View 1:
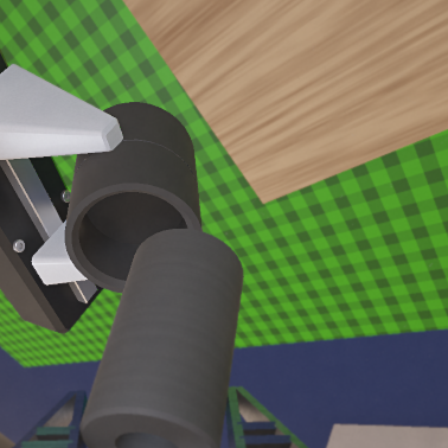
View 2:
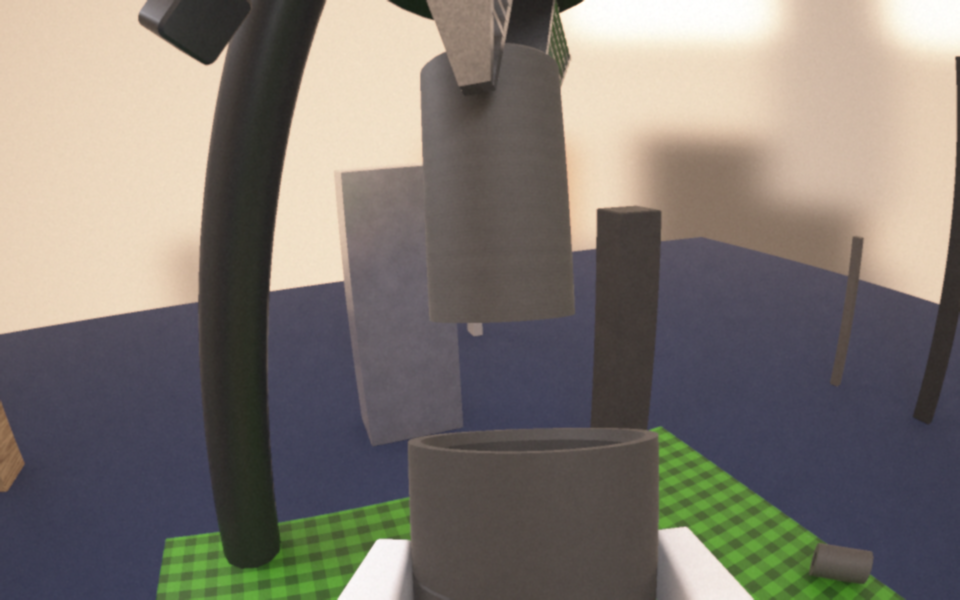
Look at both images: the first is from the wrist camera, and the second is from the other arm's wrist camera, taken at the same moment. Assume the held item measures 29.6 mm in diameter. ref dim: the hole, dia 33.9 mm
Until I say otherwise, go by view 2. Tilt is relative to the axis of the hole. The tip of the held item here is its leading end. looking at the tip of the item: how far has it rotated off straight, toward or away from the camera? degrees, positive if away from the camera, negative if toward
+12°
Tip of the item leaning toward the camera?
No
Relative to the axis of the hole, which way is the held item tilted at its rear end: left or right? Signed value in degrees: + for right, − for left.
-1
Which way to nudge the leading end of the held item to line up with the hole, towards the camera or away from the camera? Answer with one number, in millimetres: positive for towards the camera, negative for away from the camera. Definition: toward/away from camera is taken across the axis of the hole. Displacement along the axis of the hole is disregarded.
+16.6
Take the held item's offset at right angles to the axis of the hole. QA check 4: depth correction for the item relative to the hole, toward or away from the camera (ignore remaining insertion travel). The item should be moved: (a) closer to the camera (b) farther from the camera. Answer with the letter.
a
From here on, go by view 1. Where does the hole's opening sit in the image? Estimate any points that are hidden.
[134, 244]
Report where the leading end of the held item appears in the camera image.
[187, 273]
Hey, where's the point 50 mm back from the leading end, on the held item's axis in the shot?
[150, 438]
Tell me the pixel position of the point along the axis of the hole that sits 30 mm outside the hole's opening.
[132, 316]
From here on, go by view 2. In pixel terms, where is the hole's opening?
[533, 438]
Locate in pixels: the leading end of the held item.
[502, 316]
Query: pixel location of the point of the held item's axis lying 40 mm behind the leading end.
[492, 124]
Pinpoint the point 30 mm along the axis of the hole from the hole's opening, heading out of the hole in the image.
[527, 264]
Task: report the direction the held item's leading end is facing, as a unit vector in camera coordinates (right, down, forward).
[0.05, 1.00, 0.04]
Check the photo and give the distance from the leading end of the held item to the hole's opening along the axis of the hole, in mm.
23.3 mm
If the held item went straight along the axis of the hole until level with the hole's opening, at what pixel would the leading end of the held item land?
[505, 431]
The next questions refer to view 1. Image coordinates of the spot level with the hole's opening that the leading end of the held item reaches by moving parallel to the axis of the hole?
[184, 219]
